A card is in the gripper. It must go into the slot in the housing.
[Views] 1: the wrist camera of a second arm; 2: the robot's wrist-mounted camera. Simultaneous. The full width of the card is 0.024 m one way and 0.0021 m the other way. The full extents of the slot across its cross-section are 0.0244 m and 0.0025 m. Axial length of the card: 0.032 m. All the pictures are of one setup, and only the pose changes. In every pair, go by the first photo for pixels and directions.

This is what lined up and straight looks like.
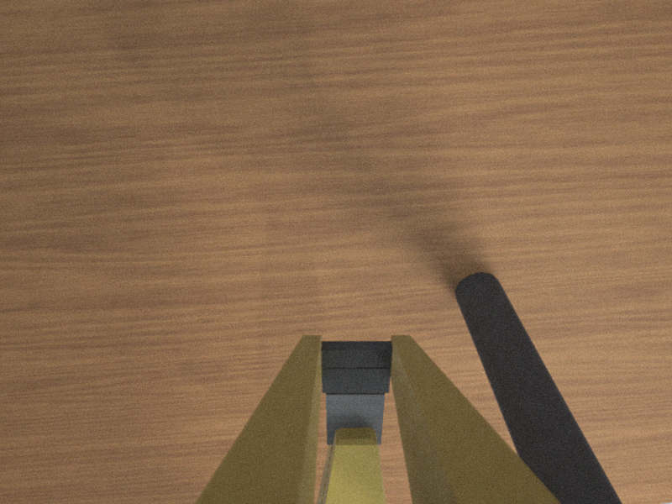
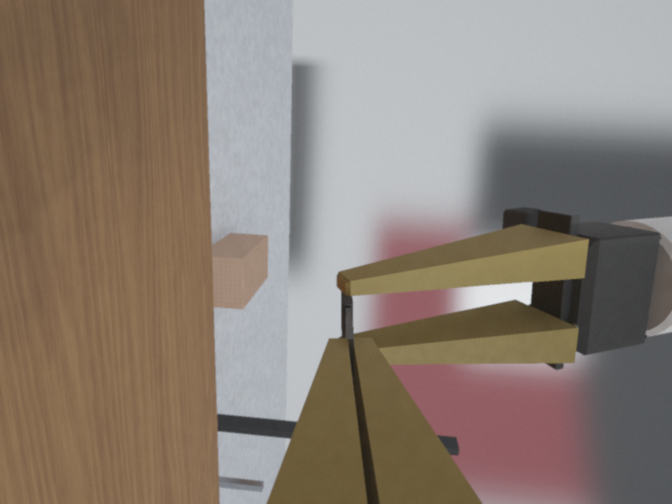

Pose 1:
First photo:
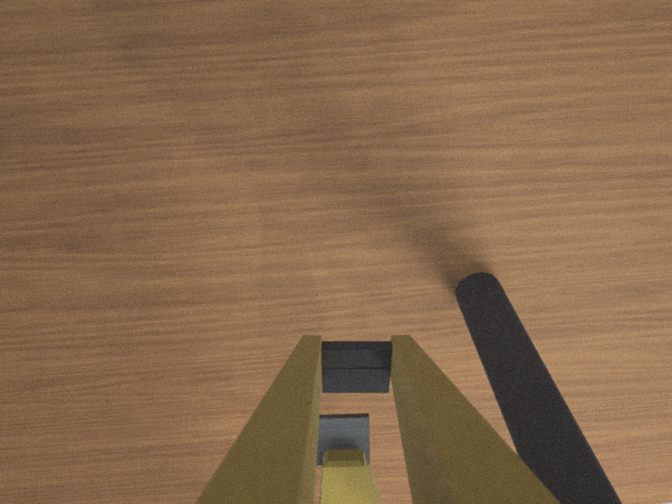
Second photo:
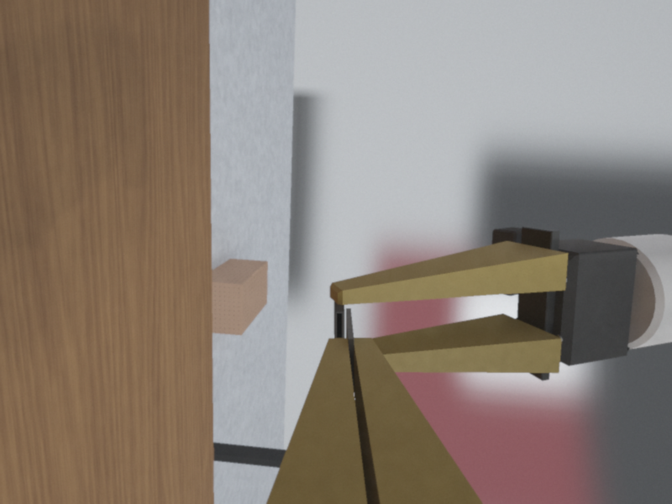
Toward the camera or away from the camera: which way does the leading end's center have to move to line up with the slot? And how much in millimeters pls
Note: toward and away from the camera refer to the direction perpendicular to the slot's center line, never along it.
away, 3.9 mm

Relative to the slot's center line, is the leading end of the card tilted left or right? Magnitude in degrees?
left, 3°

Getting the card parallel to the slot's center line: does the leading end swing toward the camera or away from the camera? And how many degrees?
away, 1°

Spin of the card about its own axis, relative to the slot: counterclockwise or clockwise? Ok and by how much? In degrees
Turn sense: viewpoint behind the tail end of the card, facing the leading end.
0°

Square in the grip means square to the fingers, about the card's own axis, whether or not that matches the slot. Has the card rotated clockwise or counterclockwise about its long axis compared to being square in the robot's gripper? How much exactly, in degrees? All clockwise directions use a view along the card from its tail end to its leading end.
0°

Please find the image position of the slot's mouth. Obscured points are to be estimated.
[355, 389]
